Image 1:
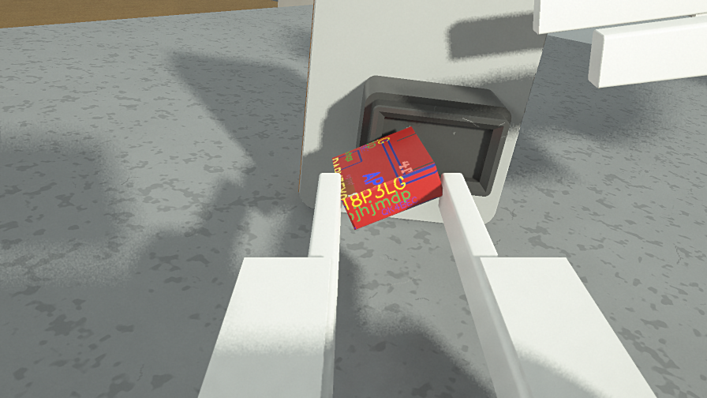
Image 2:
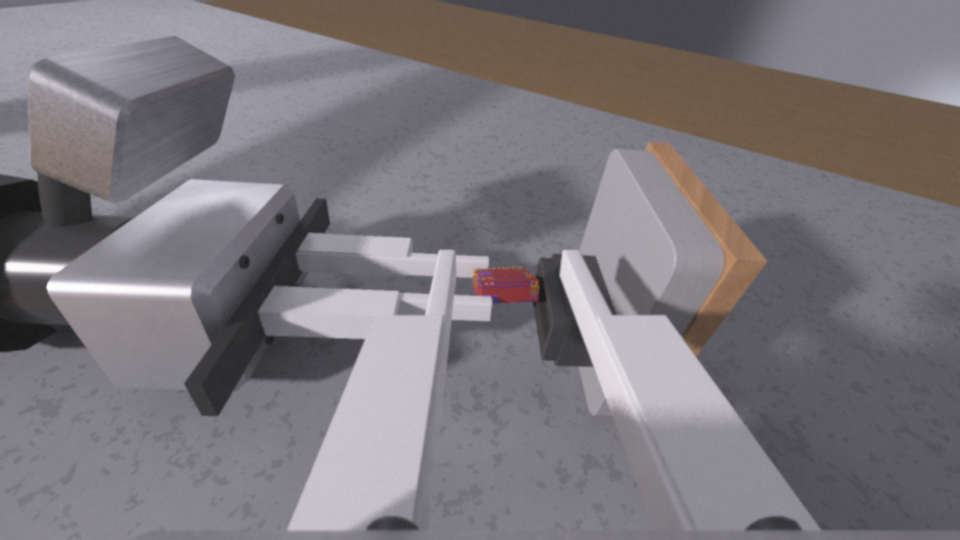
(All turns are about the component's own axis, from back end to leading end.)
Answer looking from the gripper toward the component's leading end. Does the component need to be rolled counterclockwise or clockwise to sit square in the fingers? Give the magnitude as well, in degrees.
Clockwise, 21 degrees

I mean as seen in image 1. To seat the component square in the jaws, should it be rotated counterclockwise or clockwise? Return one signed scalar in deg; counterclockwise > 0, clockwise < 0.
-21

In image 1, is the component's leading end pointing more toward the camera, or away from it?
Away

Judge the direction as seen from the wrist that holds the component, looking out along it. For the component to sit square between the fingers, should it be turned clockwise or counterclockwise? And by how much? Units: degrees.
Clockwise, 21 degrees
